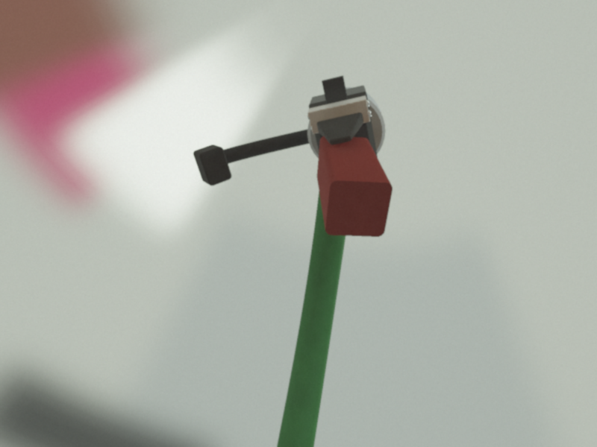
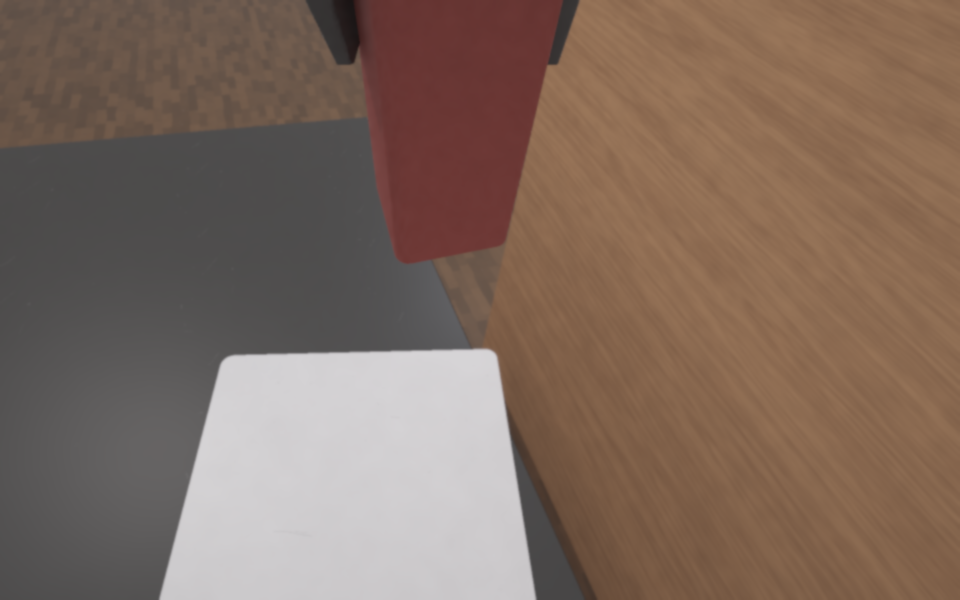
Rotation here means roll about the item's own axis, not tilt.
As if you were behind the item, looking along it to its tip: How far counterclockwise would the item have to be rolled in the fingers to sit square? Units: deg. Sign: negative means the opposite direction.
-17.0

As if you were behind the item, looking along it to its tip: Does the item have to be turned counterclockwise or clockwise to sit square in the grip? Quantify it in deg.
Clockwise, 17.0 deg
